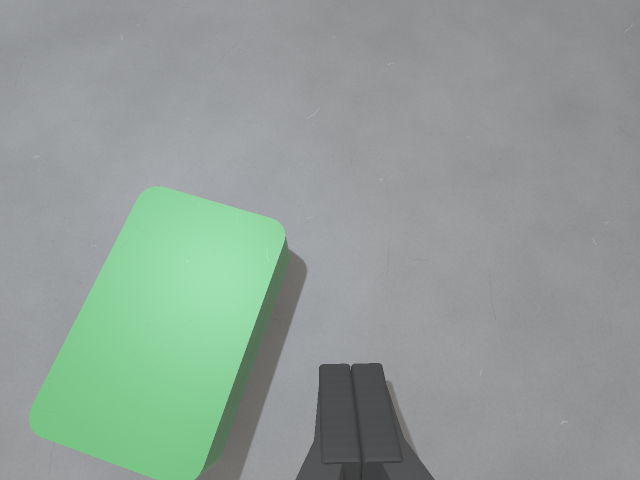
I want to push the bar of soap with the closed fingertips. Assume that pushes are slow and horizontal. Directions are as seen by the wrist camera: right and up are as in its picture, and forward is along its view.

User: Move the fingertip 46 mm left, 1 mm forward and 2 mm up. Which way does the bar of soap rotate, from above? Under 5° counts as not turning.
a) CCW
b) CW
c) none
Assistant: b

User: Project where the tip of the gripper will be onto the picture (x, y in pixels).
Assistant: [202, 370]

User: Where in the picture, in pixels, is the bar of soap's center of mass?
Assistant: [179, 323]

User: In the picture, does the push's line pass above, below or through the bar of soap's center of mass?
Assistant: Below it
